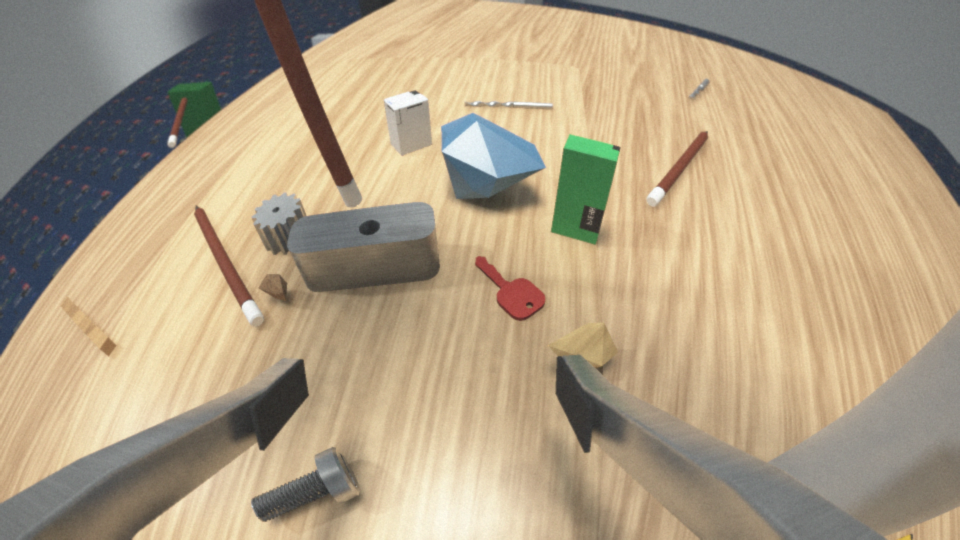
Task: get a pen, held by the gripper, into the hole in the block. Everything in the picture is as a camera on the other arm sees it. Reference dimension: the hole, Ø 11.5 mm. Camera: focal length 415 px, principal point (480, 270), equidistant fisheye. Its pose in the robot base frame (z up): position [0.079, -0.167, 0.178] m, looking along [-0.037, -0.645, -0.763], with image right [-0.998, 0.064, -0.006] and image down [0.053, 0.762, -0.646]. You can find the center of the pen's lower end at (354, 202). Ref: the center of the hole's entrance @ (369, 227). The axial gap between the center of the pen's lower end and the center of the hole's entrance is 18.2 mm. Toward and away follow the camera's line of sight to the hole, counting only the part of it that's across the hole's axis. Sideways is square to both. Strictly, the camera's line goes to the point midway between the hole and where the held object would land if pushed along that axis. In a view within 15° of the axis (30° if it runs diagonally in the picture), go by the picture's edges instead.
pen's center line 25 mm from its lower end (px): (336, 163)
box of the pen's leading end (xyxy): [348, 197, 361, 207]
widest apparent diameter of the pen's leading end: 14 px
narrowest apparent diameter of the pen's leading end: 8 px
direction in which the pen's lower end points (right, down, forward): [0.14, 0.61, 0.78]
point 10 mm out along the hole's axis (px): (365, 213)
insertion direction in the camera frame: [0.01, 0.65, 0.76]
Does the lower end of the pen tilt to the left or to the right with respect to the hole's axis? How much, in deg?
8 degrees right
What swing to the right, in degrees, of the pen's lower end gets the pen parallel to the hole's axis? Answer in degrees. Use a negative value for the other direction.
-8
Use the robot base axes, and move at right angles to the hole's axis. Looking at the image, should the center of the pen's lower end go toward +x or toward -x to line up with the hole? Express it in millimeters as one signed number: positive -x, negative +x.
+3.9
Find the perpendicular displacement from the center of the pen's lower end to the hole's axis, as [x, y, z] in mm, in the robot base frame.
[-3.9, -0.7, 0.0]
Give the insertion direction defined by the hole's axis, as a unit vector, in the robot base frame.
[0.00, 0.00, -1.00]
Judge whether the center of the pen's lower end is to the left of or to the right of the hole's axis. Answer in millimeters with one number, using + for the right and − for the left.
-3.9
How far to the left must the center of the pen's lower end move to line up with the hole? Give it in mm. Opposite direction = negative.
-3.9
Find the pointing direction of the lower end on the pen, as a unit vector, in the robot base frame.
[-0.14, -0.03, -0.99]
